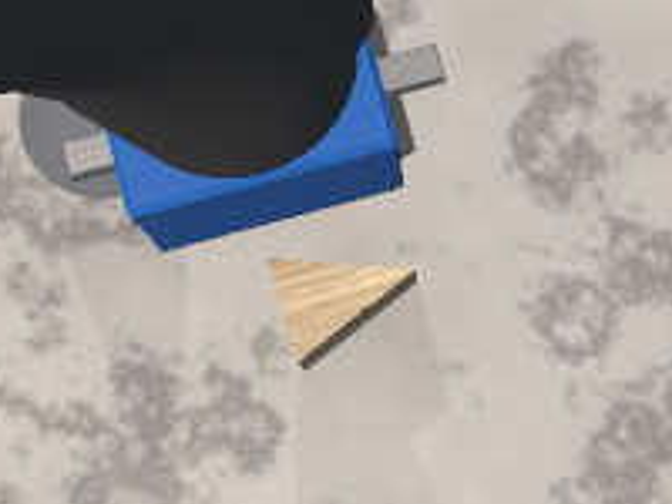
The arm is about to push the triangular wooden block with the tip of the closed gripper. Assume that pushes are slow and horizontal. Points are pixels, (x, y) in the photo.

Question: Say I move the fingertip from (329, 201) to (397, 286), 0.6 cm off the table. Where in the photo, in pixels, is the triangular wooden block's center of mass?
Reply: (329, 302)

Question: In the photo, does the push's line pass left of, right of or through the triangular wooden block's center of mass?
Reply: Right of it

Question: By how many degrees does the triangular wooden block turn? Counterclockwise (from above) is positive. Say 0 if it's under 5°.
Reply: -33
